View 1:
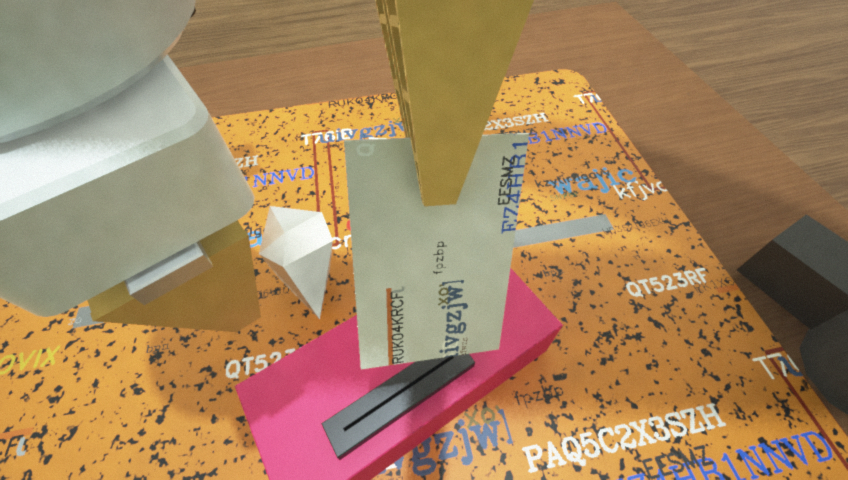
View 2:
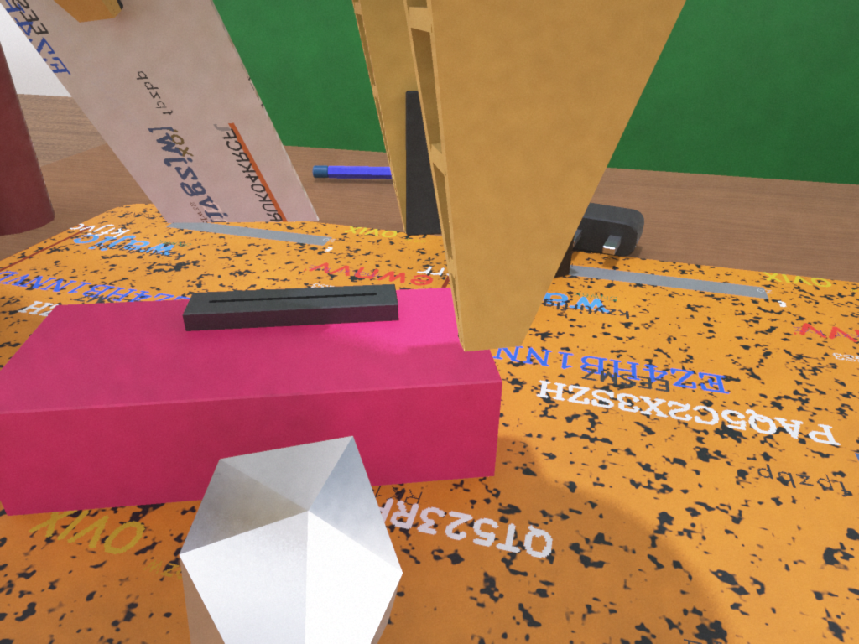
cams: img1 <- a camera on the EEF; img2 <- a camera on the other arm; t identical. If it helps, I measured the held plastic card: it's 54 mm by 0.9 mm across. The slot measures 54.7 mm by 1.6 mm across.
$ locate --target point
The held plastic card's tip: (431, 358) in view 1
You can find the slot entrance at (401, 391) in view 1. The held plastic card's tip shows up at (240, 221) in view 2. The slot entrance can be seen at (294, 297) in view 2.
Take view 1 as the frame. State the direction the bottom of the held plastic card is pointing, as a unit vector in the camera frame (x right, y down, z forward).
[-0.02, 0.88, 0.47]
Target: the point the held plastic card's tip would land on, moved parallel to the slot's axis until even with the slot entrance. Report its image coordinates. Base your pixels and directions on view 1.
(431, 378)
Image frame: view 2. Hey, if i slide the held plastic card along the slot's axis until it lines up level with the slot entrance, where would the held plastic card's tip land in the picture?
(251, 295)
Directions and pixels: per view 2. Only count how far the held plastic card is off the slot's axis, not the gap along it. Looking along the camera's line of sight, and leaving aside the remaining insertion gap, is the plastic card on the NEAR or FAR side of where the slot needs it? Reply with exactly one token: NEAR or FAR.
FAR
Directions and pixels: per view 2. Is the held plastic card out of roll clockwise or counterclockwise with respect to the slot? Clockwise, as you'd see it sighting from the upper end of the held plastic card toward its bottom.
clockwise
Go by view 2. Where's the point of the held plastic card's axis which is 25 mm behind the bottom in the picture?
(200, 157)
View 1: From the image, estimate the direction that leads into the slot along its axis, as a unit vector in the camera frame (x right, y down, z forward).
[0.02, 0.59, 0.81]
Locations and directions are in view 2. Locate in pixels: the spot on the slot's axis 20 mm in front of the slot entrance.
(287, 241)
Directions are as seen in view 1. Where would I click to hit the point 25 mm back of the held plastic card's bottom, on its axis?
(433, 306)
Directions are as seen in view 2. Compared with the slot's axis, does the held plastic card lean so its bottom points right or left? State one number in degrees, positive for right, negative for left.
19
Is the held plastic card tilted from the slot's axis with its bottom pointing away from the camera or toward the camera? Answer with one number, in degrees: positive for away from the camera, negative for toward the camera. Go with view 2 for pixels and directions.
19
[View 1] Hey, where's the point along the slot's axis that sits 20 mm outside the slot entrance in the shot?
(397, 377)
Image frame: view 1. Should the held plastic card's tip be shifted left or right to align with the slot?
left
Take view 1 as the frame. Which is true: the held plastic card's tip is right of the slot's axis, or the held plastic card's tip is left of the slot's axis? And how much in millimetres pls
14 mm right
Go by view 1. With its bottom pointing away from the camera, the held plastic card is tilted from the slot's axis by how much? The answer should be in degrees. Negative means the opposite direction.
-26
